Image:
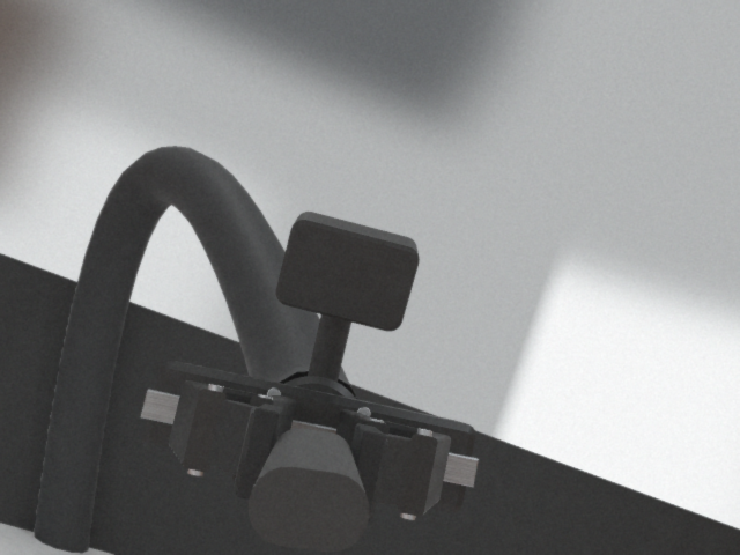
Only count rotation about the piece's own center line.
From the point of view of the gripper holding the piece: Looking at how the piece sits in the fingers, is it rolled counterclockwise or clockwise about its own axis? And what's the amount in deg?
4 degrees clockwise
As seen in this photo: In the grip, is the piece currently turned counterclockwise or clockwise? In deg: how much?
4 degrees counterclockwise
